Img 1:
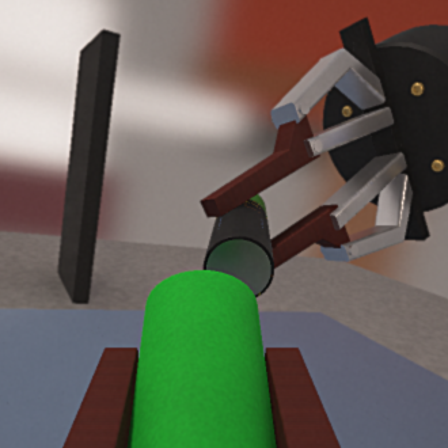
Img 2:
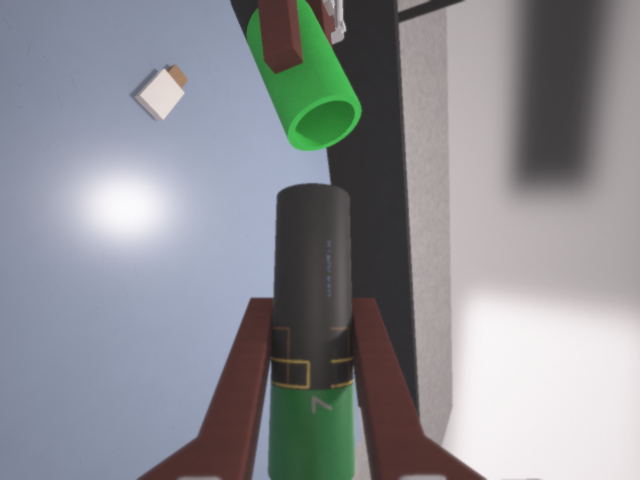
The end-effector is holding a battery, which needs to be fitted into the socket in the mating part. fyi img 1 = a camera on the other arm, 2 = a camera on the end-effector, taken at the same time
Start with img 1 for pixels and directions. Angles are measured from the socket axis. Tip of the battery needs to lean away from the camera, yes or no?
Yes

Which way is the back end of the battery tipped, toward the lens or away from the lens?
Away from the lens

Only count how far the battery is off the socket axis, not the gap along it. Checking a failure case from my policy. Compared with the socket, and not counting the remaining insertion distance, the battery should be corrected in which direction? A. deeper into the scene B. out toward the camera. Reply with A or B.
B

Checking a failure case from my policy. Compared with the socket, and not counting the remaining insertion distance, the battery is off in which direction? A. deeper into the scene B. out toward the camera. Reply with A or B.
A

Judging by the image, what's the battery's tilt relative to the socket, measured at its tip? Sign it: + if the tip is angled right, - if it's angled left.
-5°

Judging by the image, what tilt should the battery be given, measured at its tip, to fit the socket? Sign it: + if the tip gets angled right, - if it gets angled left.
5°

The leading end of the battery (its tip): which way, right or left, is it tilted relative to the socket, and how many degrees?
Left, 5°

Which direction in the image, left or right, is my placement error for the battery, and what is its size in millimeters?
Right, 10.0 mm
